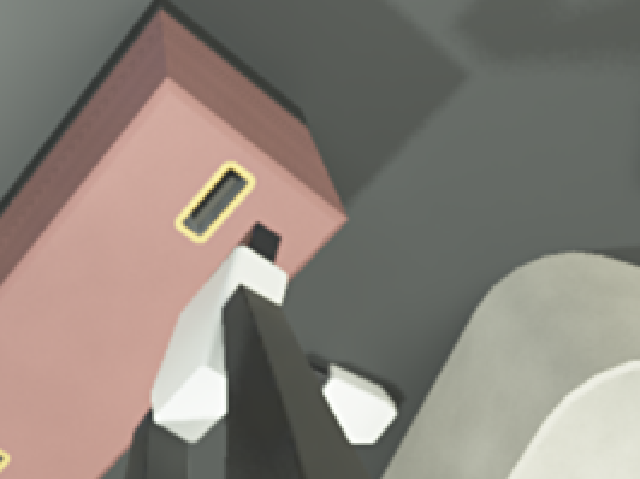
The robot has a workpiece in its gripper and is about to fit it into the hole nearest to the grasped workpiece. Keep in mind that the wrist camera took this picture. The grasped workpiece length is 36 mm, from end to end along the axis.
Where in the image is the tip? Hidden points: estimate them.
[244, 258]
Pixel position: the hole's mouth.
[214, 202]
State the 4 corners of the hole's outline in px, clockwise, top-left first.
[229, 165], [250, 181], [200, 238], [179, 223]
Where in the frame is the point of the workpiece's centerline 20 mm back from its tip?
[220, 334]
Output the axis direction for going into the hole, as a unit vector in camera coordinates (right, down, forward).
[-0.03, -0.52, 0.85]
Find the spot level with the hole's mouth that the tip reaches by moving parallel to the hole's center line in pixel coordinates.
[225, 169]
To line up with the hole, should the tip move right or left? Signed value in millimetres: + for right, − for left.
-3.3
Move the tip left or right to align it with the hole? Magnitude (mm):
left, 3.3 mm
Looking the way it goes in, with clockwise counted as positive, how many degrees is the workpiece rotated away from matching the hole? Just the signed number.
-7
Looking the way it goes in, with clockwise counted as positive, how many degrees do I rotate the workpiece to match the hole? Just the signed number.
+7
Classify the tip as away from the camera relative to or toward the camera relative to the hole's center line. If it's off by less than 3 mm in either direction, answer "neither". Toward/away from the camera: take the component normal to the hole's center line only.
toward
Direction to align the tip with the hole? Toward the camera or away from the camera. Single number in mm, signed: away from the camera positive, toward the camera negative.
6.7
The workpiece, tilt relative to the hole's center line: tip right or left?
right
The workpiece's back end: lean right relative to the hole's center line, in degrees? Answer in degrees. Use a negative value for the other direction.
-17
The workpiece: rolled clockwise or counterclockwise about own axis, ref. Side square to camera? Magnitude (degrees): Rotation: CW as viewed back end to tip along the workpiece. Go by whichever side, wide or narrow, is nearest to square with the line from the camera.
clockwise, 19 deg
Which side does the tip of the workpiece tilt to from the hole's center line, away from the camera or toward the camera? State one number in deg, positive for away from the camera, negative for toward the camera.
-6
